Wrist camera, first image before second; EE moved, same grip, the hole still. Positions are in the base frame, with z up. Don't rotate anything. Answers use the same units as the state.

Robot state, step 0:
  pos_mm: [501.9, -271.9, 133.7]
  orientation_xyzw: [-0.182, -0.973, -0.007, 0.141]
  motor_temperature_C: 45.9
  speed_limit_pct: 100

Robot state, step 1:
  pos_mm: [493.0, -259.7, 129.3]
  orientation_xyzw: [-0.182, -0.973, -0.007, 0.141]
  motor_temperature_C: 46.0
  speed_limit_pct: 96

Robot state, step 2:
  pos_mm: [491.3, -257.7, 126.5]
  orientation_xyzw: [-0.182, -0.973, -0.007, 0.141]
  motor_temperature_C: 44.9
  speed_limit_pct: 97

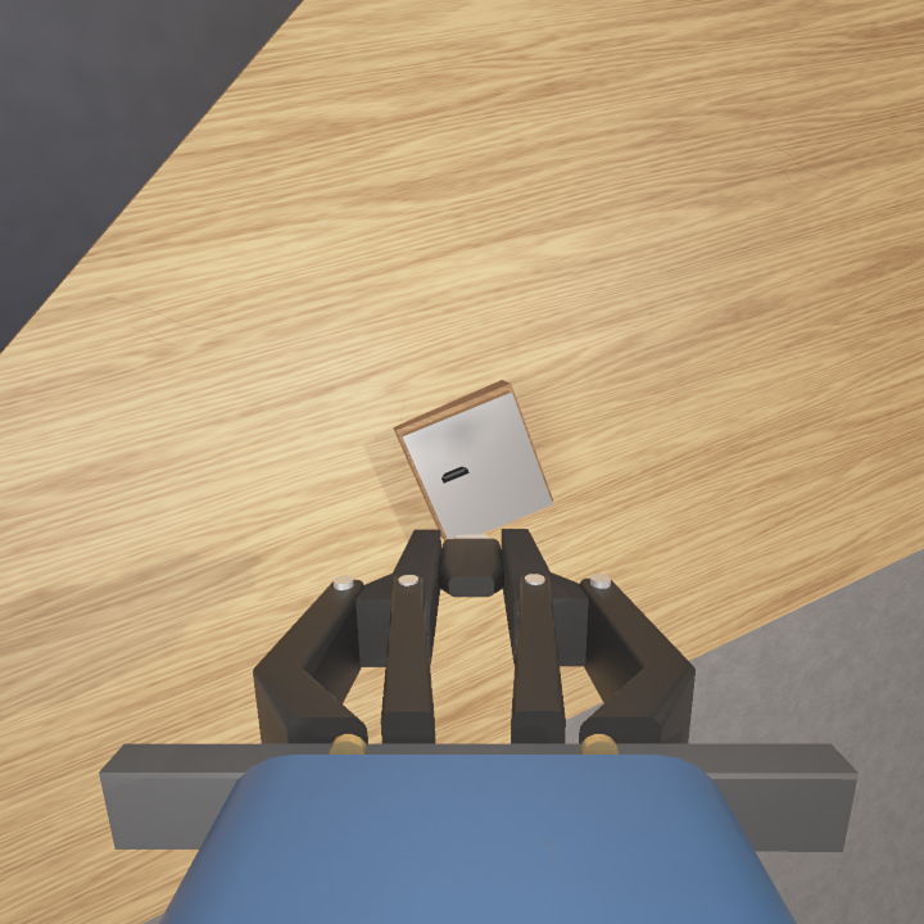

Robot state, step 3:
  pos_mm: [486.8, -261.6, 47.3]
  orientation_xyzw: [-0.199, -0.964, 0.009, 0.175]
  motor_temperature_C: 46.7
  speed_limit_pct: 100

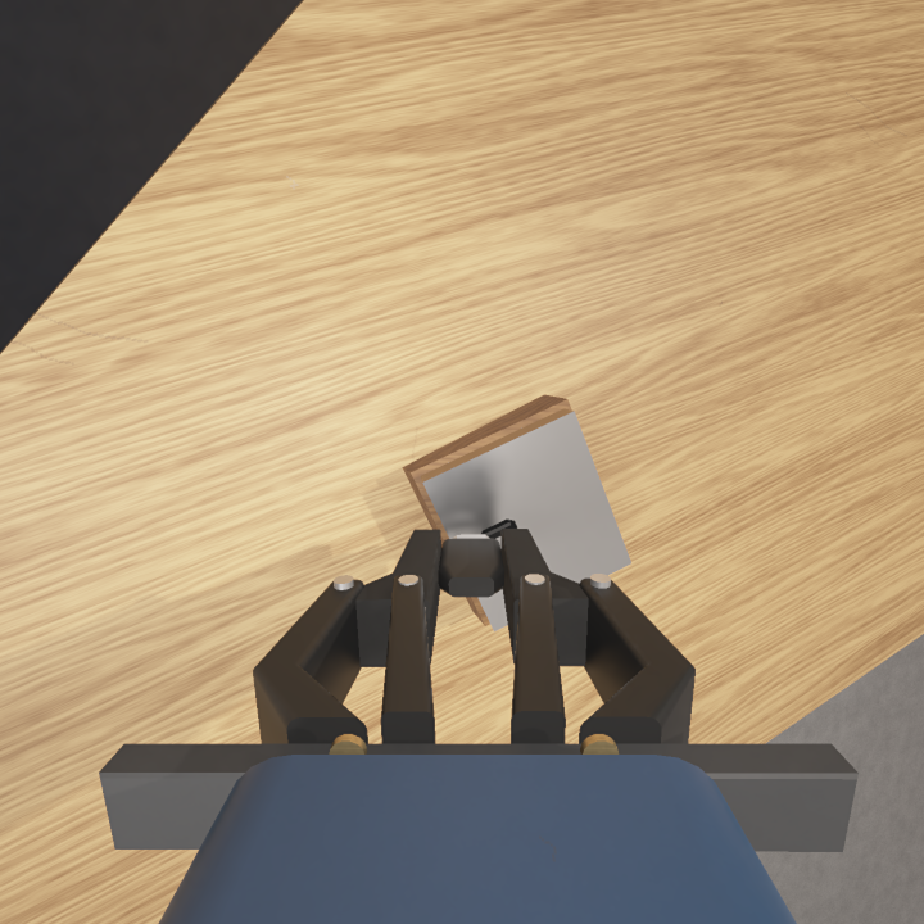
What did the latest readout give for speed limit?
100%

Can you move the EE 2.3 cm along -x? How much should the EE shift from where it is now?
[-23.0, 0.0, 0.0]
